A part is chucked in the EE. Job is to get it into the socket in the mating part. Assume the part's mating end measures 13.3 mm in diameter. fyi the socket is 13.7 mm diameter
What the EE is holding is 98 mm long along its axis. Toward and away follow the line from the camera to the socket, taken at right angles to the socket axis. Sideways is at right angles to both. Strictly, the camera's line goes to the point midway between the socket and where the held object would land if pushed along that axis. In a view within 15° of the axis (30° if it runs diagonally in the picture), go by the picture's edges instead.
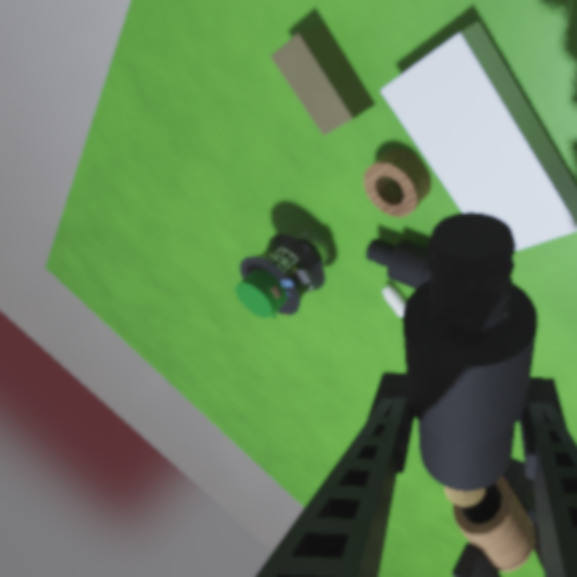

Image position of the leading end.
[464, 486]
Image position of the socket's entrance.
[481, 501]
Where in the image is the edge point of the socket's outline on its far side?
[471, 486]
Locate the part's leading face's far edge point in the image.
[455, 469]
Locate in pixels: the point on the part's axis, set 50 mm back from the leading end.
[468, 384]
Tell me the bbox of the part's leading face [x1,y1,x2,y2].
[445, 467, 484, 506]
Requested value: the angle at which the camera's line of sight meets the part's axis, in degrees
28°
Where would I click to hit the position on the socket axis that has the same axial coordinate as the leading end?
[465, 478]
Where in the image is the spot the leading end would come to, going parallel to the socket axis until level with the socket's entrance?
[480, 509]
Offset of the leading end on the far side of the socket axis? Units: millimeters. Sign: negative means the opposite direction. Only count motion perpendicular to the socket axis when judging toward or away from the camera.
-2.1
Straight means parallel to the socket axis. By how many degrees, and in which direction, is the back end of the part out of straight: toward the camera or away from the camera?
13°, toward the camera
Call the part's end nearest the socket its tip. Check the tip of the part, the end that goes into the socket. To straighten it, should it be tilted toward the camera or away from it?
Toward the camera
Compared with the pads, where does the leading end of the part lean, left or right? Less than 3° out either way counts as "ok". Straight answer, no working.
ok
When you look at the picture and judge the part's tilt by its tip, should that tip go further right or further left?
The tip should go further right.
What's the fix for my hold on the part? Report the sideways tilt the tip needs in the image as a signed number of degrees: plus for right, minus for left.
18°
